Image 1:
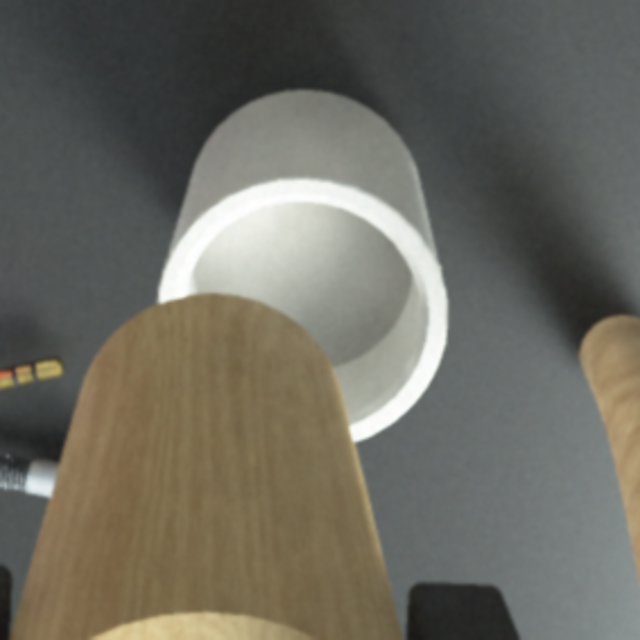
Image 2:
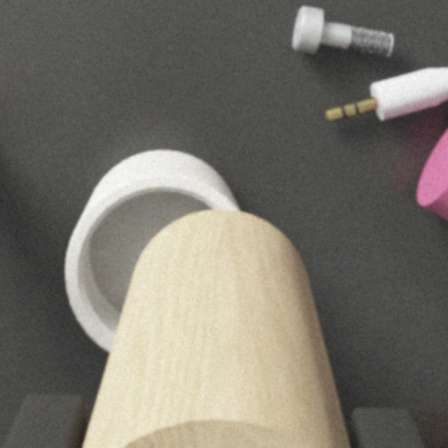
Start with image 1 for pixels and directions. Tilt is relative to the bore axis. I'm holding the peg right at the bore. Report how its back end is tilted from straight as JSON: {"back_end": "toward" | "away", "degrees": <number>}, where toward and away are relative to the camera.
{"back_end": "toward", "degrees": 6}
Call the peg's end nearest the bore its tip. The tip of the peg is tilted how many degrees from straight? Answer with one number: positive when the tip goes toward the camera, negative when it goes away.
-6°
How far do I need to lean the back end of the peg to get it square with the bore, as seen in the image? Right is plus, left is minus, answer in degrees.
-3°
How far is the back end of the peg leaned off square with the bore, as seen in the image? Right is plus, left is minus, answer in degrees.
3°
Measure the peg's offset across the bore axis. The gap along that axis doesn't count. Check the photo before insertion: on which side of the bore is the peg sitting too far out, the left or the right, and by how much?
The left, 9.9 mm
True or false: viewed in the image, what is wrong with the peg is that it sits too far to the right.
False
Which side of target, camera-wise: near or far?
Far.
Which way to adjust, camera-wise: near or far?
Near.
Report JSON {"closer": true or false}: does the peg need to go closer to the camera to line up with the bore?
{"closer": true}
